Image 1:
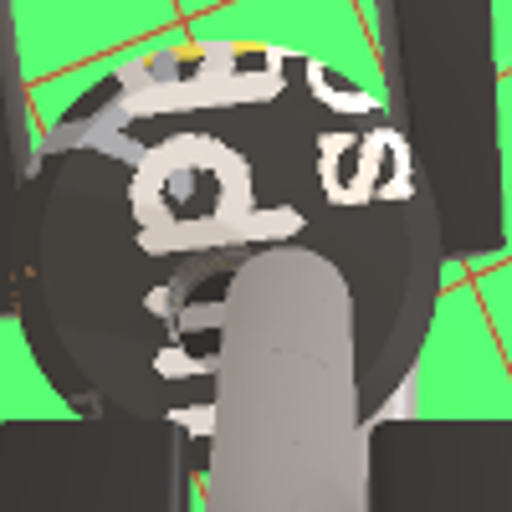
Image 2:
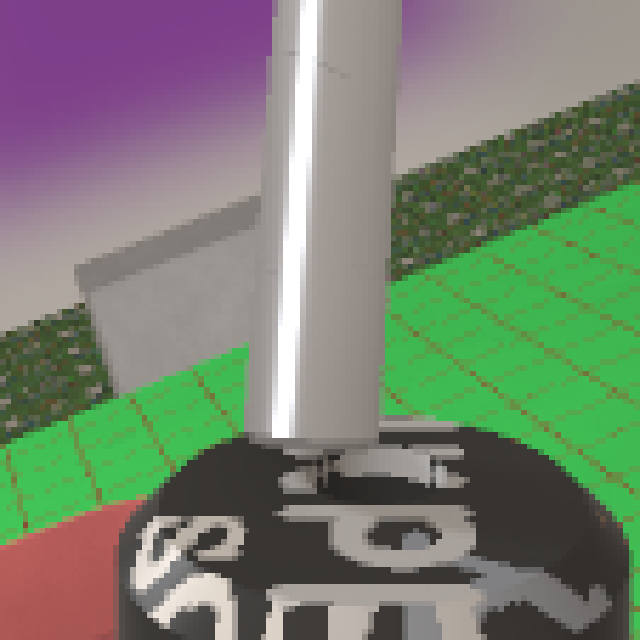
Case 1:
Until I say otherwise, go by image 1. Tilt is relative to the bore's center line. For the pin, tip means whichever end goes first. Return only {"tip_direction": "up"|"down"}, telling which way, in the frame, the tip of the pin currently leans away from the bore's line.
{"tip_direction": "up"}
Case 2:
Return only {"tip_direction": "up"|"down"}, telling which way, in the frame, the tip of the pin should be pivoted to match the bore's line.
{"tip_direction": "down"}
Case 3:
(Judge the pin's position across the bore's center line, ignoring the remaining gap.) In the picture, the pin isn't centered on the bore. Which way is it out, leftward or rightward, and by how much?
Rightward, 3.9 mm
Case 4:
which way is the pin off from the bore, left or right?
right
